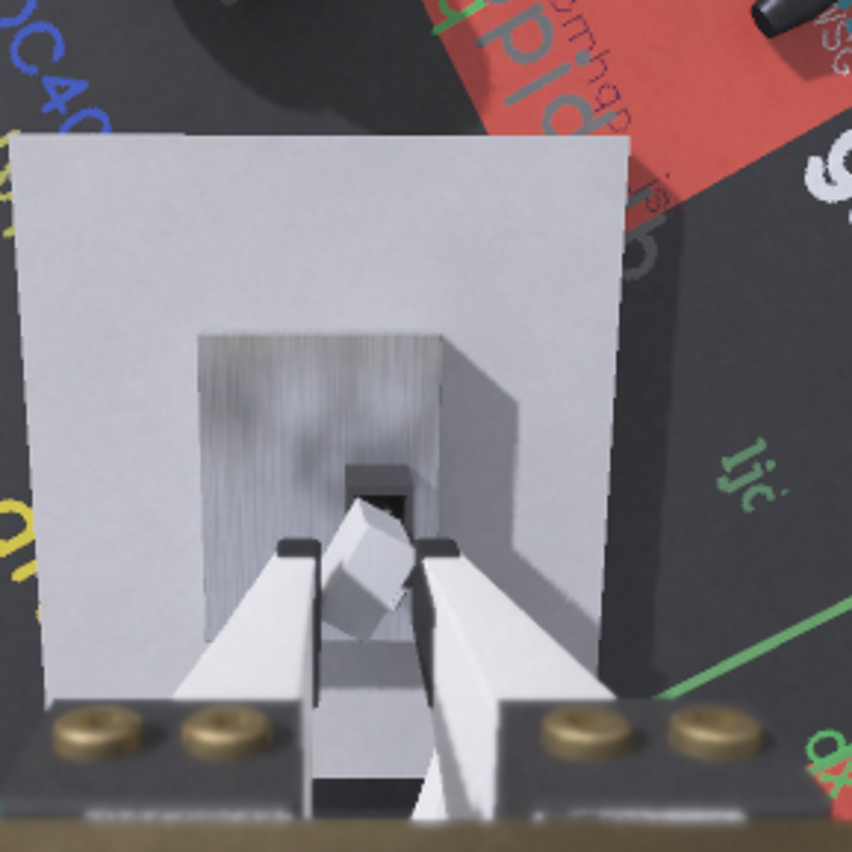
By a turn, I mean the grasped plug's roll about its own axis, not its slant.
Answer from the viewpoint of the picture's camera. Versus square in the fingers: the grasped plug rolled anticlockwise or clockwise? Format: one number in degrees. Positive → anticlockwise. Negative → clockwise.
-29
